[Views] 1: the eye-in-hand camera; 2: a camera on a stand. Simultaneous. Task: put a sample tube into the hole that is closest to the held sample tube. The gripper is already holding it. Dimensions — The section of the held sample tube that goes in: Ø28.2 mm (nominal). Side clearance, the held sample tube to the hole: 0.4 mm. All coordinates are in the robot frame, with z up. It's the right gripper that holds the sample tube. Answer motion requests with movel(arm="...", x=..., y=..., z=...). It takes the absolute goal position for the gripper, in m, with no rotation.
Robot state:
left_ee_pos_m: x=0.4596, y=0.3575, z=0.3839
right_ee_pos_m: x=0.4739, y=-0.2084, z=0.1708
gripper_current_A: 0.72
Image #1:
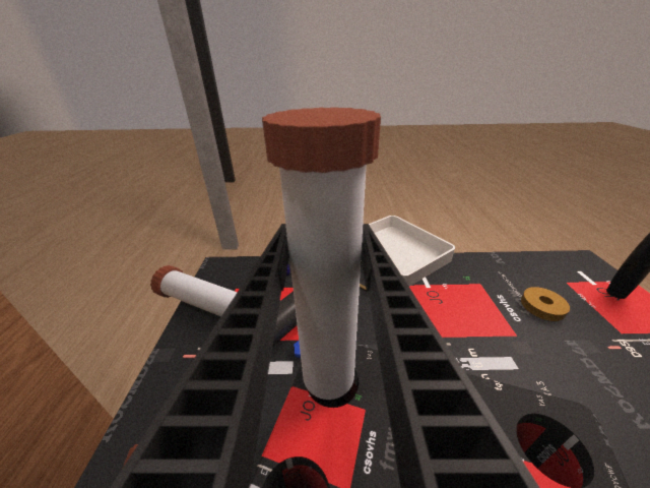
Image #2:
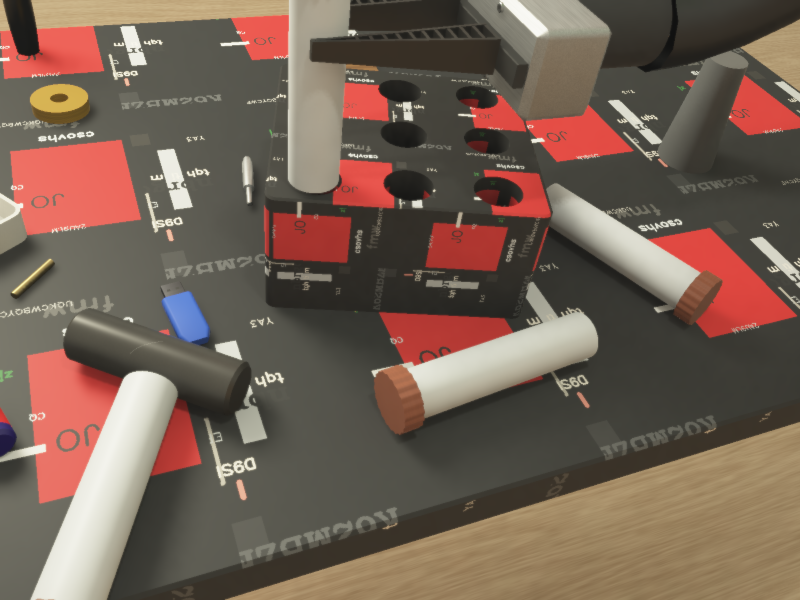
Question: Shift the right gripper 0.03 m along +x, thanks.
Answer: movel(arm="right", x=0.5039, y=-0.2084, z=0.1708)
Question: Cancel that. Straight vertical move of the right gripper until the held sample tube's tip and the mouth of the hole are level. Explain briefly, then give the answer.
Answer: Now at x=0.4739, y=-0.2084, z=0.1708
Move by x=0.0000, y=0.0000, z=-0.0018
x: 0.4739 + 0.0000 = 0.4739
y: -0.2084 + 0.0000 = -0.2084
z: 0.1708 - 0.0018 = 0.1690
=> movel(arm="right", x=0.4739, y=-0.2084, z=0.1690)
